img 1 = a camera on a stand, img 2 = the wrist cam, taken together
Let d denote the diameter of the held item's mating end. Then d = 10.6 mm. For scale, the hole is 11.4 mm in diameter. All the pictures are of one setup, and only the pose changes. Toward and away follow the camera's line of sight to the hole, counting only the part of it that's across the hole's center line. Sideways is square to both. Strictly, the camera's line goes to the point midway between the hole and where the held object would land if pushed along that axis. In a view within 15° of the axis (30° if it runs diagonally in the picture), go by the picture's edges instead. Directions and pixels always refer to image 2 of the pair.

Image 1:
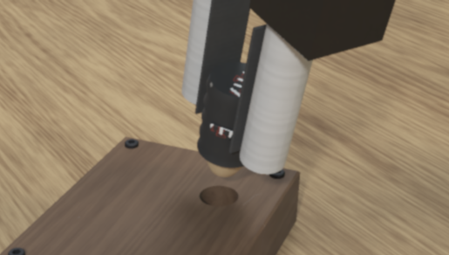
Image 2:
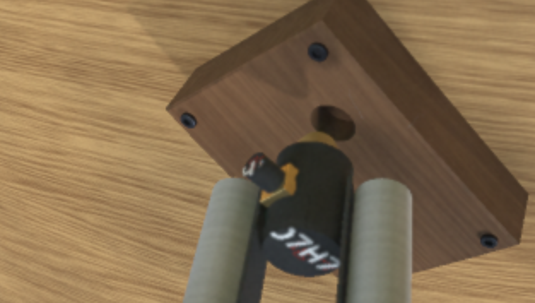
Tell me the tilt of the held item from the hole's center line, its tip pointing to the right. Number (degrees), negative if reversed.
-12.4

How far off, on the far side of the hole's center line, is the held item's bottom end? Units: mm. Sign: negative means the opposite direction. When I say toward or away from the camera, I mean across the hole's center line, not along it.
-1.2
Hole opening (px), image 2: [332, 123]
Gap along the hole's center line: 8.8 mm

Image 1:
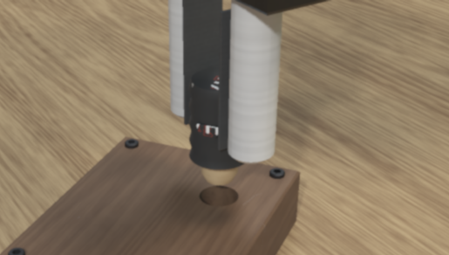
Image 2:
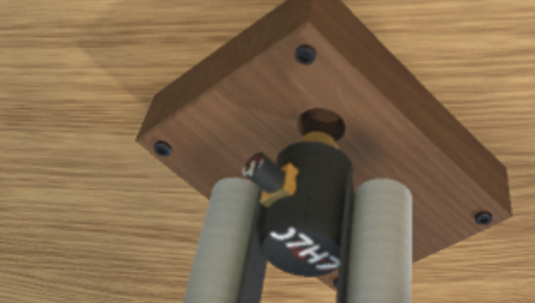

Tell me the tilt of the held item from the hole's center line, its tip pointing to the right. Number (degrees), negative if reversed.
0.0

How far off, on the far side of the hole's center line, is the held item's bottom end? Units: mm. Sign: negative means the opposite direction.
0.0
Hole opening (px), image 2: [321, 126]
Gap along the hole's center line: 5.9 mm

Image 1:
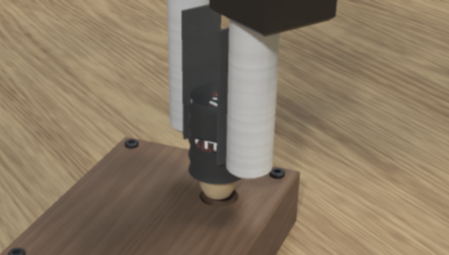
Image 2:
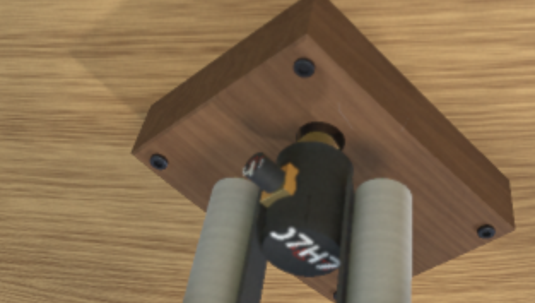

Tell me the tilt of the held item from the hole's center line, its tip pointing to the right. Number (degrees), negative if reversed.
0.0

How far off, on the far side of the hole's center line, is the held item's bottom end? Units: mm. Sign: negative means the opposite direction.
0.3
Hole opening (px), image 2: [320, 140]
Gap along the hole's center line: 1.2 mm

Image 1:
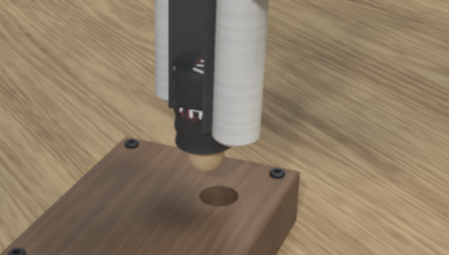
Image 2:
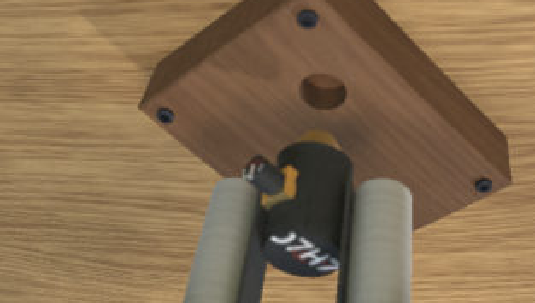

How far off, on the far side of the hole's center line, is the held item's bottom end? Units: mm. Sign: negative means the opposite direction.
4.1
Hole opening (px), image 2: [322, 91]
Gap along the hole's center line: 12.0 mm
